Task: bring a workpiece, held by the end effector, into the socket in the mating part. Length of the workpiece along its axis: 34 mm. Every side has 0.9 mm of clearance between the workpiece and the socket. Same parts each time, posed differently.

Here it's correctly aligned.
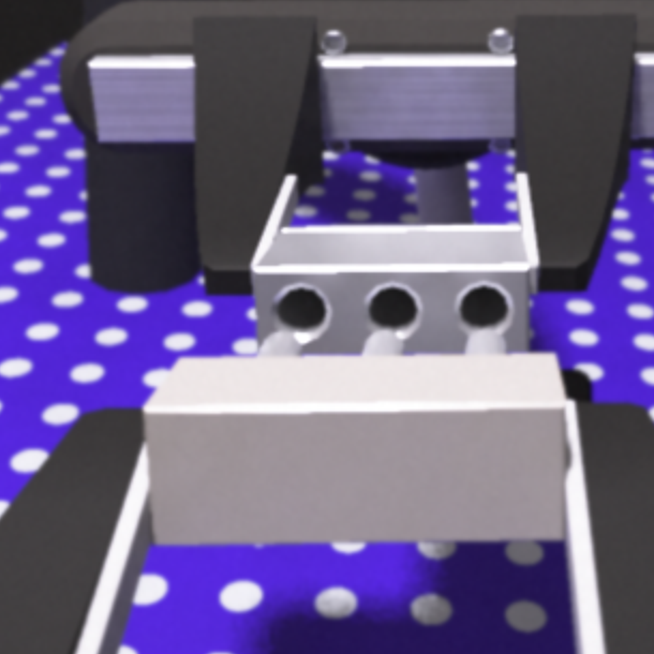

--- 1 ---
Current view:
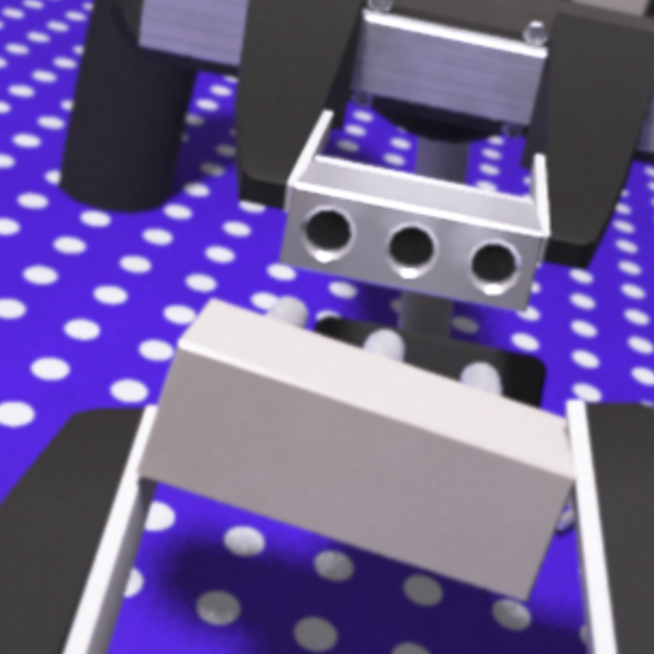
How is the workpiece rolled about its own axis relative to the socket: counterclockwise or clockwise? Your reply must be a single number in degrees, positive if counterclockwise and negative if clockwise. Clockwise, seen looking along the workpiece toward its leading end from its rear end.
-8.1
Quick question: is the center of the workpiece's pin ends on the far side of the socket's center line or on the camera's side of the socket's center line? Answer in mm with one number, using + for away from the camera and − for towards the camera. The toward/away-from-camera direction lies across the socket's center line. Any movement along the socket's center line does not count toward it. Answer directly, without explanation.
+5.5
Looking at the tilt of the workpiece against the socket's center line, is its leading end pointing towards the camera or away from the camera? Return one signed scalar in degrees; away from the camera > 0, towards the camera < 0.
0.0
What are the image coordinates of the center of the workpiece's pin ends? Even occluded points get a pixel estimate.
(384,349)
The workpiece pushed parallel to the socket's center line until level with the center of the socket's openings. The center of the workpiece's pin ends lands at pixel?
(398,285)
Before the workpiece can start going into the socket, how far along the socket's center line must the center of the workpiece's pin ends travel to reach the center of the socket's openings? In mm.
Unclear when looking along the axis: roughly 26 to 43 mm. A side view would settle it.
